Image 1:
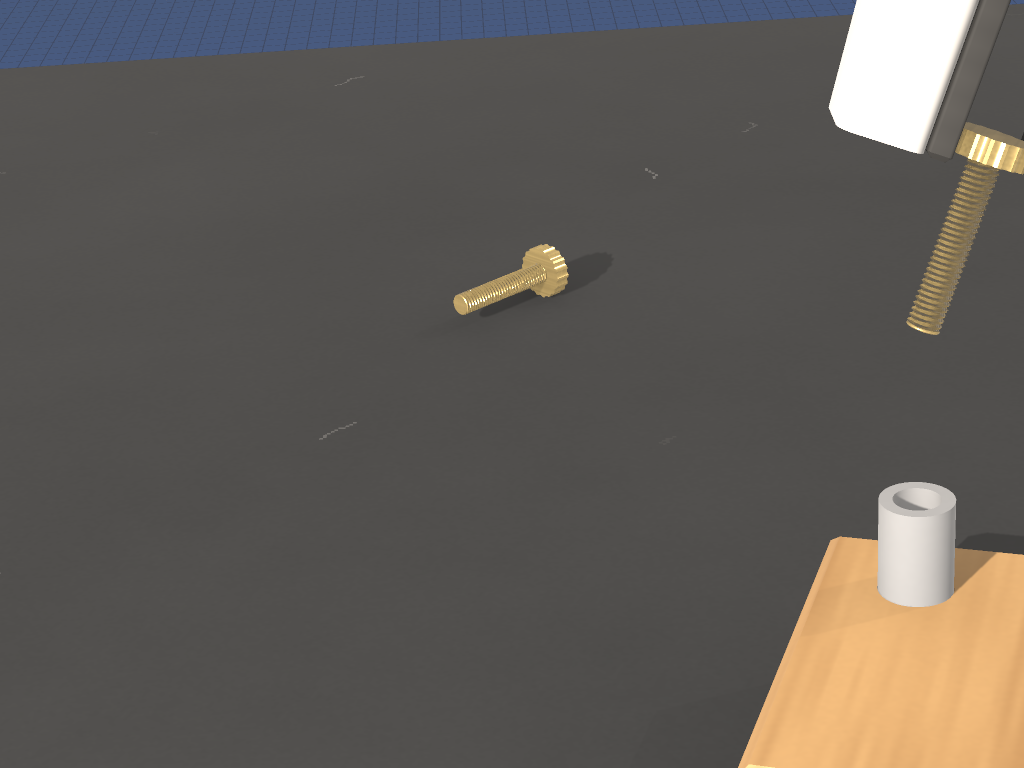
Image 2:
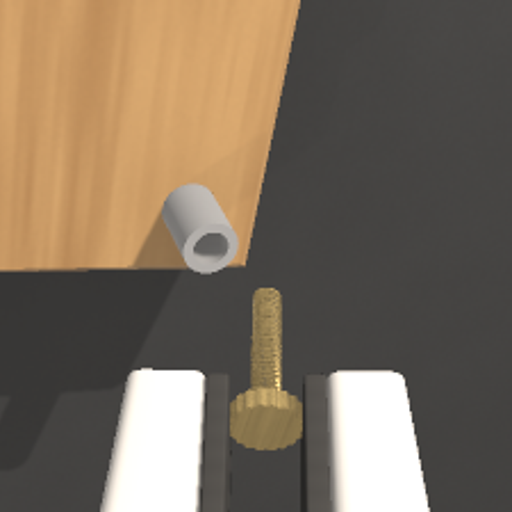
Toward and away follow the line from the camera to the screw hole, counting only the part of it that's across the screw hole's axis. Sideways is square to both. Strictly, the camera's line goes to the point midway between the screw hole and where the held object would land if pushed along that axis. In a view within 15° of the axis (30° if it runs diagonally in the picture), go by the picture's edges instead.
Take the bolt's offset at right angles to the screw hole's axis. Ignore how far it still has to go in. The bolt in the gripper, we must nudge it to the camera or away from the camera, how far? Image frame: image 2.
Away from the camera, 6 mm.
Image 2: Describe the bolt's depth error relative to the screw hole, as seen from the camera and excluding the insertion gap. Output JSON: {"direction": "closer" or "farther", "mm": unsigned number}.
{"direction": "closer", "mm": 6}
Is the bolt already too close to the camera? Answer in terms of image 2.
Yes
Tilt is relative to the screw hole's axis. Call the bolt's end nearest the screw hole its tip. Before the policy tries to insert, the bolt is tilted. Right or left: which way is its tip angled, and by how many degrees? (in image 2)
Right, 21.8 degrees
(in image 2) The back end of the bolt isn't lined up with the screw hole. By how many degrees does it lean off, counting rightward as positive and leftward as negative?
-21.8°
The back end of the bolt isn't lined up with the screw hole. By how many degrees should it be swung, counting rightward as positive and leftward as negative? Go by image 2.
+21.8°
